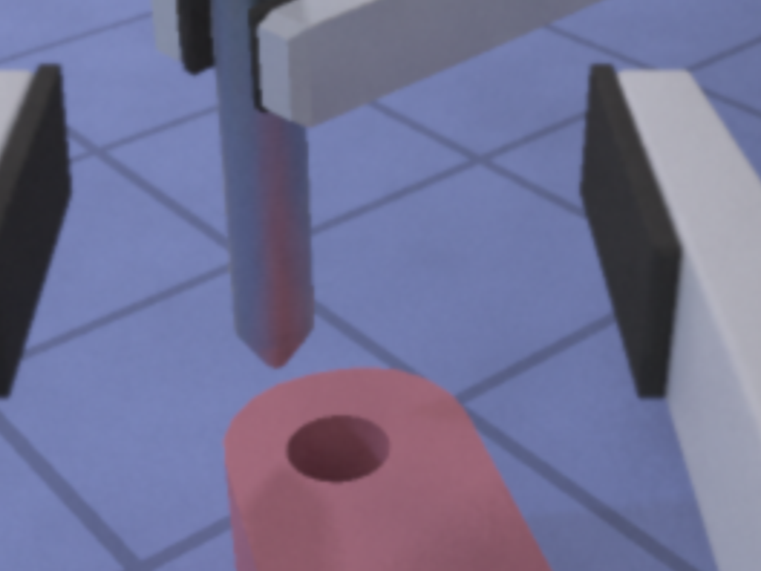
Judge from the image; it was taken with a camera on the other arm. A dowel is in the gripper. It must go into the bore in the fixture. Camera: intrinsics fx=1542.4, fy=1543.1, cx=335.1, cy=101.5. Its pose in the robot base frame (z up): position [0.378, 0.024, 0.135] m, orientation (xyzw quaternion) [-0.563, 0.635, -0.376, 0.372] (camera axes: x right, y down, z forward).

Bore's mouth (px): x=338, y=447
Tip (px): x=276, y=361
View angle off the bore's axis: 51°
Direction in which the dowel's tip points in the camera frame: [0.02, 0.86, 0.50]
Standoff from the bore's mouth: 8.5 mm
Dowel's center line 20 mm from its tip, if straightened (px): x=263, y=205
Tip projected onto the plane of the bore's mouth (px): x=281, y=423
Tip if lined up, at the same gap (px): x=334, y=385
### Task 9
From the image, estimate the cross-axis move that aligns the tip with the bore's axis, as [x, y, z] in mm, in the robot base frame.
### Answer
[-5.4, -6.0, 0.0]
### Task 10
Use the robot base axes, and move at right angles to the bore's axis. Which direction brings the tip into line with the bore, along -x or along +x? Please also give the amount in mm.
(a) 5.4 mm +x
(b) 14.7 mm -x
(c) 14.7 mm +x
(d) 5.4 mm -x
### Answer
d
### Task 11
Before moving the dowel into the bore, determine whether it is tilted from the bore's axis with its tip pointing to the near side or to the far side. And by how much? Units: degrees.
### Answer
4° to the far side
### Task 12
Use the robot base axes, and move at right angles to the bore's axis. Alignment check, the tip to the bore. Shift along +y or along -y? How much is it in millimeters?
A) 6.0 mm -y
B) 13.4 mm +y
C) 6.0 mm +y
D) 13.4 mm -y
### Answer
A
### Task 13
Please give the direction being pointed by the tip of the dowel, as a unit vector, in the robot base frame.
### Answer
[0.07, 0.02, -1.00]
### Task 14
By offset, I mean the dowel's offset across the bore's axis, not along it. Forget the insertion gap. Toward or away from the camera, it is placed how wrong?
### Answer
Too far away from the camera
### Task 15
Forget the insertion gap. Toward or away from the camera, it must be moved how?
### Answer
Toward the camera
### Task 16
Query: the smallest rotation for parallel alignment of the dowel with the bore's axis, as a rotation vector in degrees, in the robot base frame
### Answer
[-1, 4, 0]
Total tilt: 4°
